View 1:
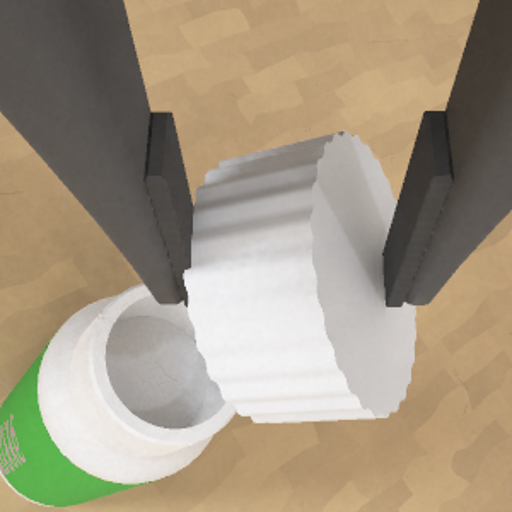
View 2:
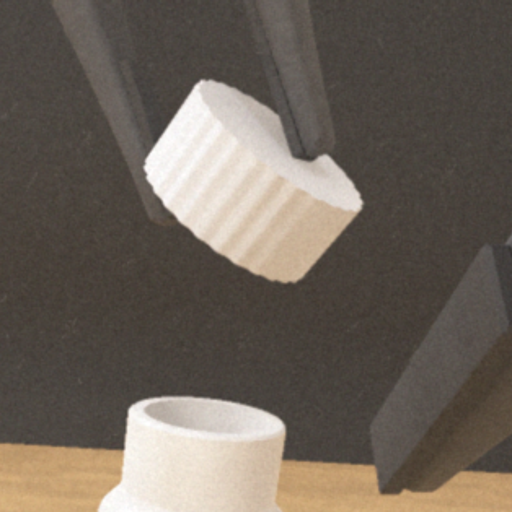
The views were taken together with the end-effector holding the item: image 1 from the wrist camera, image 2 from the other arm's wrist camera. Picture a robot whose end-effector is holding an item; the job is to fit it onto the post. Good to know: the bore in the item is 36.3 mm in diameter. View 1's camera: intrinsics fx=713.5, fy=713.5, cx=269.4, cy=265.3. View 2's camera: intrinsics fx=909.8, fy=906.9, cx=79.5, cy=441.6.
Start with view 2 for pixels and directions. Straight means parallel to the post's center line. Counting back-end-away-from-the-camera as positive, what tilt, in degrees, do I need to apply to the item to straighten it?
19 degrees

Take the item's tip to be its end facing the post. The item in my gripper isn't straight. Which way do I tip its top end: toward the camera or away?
Away from the camera.

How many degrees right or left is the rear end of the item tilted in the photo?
30° right.

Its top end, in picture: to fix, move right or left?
left

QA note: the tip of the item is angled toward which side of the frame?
Left

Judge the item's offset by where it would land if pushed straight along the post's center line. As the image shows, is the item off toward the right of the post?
No

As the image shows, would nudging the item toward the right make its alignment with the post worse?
No

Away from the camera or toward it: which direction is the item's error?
Away from the camera.
